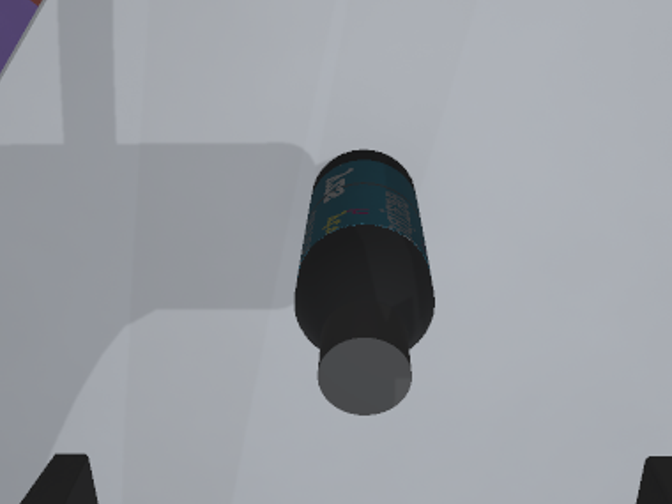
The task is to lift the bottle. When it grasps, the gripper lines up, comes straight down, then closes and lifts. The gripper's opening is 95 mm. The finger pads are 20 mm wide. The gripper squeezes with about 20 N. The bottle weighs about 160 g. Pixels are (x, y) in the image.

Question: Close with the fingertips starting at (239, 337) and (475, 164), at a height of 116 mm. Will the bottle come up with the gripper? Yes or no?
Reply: No
